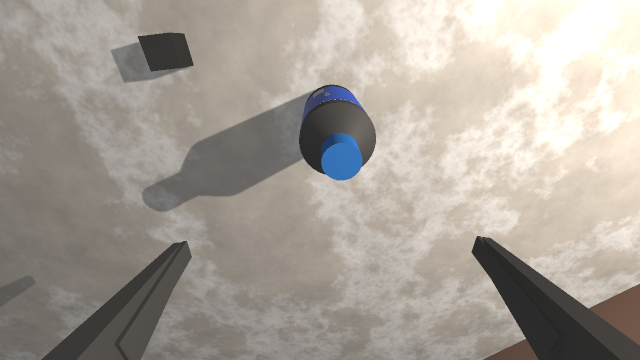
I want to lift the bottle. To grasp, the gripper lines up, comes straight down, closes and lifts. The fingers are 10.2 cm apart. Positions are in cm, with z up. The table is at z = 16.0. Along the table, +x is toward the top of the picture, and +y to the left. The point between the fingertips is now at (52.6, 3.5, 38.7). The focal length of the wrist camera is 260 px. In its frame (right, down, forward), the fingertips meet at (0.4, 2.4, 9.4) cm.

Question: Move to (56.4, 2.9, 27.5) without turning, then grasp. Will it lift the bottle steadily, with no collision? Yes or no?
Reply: No

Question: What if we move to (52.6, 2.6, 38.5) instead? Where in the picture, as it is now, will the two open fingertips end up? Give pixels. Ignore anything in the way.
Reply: (216, 245) and (495, 241)

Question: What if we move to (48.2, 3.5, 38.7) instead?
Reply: (213, 324) and (446, 320)

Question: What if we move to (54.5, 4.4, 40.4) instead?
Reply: (111, 239) and (495, 233)

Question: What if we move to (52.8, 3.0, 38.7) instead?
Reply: (202, 243) and (488, 238)

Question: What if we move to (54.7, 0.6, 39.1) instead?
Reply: (263, 205) and (590, 200)

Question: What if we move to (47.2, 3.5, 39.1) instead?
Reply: (214, 349) and (444, 344)

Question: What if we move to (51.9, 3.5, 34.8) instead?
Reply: (226, 204) and (428, 201)

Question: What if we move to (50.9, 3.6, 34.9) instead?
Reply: (227, 221) and (424, 218)
